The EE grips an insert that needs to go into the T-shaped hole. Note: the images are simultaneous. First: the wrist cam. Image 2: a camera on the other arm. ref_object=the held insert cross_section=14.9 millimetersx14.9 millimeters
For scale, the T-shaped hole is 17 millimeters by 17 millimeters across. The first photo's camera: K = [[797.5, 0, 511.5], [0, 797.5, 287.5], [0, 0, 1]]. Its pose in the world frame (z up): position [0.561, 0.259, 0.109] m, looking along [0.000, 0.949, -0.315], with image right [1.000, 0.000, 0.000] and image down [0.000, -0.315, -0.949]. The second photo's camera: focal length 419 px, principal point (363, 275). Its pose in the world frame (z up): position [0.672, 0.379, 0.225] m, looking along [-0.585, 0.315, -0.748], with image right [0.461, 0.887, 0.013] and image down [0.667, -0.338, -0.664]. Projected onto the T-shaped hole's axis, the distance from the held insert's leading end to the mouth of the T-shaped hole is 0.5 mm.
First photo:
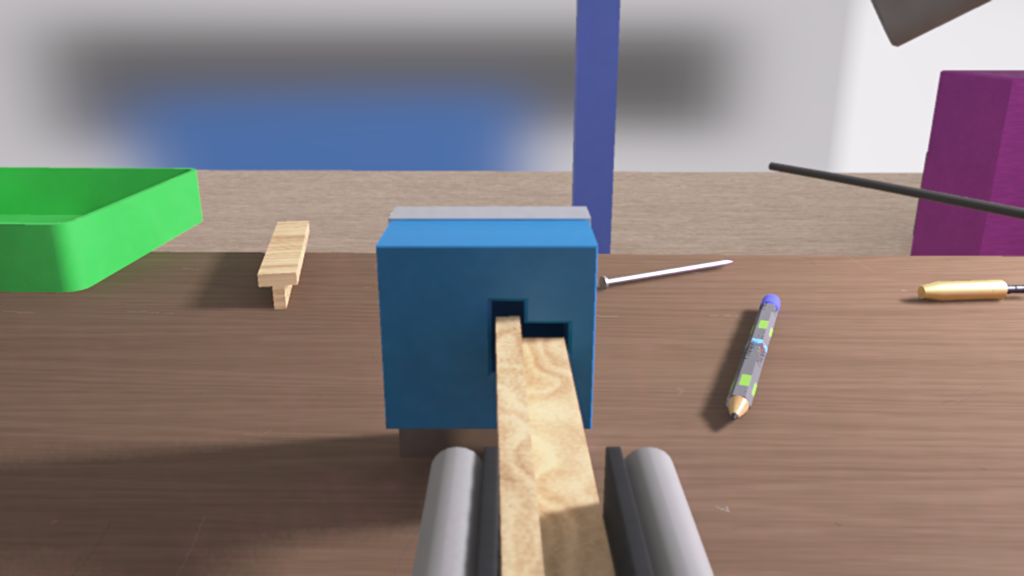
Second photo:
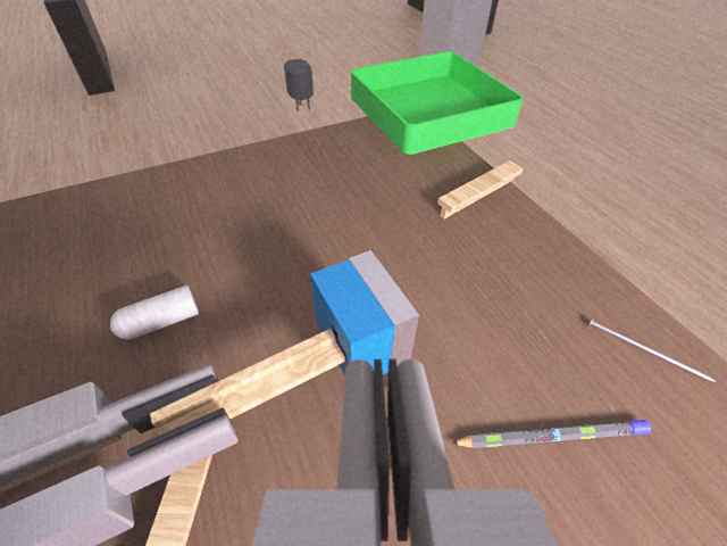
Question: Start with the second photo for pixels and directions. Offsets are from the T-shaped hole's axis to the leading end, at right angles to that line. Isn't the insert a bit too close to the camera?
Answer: No
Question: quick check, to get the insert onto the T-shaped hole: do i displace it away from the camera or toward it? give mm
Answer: toward the camera, 1.7 mm
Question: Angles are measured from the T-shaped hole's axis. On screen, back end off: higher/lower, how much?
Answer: Lower, 3°
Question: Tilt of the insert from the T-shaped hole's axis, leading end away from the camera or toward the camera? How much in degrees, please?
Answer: Toward, 1°
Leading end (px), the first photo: (529, 347)
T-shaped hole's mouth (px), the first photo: (529, 338)
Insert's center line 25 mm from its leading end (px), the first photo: (536, 402)
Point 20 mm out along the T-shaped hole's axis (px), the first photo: (532, 376)
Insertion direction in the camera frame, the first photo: [0.00, -0.31, 0.95]
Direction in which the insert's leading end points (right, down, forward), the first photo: [-0.03, -0.35, 0.93]
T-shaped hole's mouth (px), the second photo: (338, 345)
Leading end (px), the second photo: (338, 347)
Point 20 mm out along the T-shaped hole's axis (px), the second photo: (302, 360)
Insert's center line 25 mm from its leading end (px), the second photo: (292, 369)
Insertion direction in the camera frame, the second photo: [0.89, -0.34, 0.31]
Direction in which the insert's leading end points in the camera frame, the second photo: [0.87, -0.38, 0.30]
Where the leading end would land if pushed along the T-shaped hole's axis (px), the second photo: (338, 347)
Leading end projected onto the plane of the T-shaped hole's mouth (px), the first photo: (529, 346)
